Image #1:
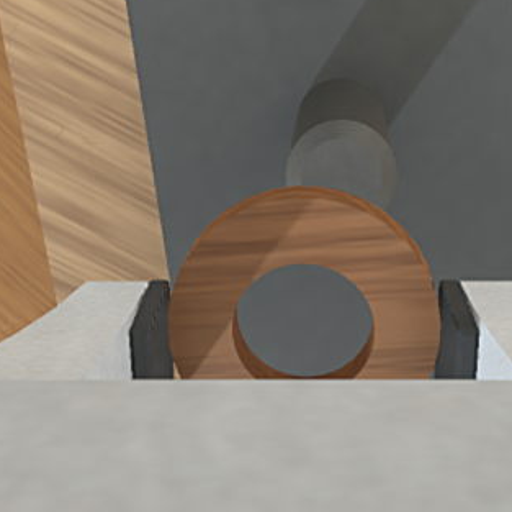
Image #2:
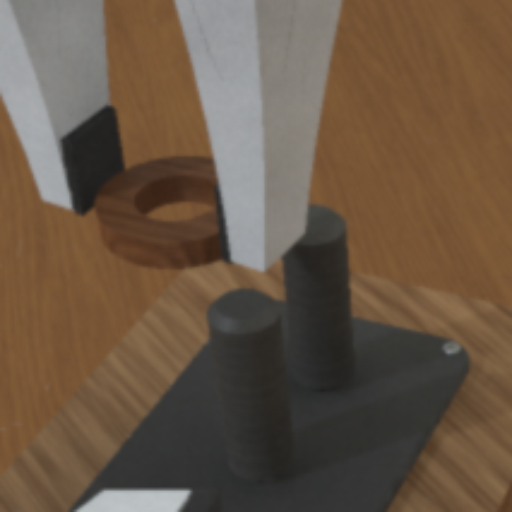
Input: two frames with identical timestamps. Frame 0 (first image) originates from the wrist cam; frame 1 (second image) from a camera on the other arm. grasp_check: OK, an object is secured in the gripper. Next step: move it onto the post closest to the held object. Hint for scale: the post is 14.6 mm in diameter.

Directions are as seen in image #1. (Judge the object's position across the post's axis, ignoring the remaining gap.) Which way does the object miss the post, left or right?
left
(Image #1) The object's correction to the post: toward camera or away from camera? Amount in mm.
Toward camera, 10.2 mm.
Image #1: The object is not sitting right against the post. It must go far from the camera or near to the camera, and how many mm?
Near to the camera, by 10.2 mm.
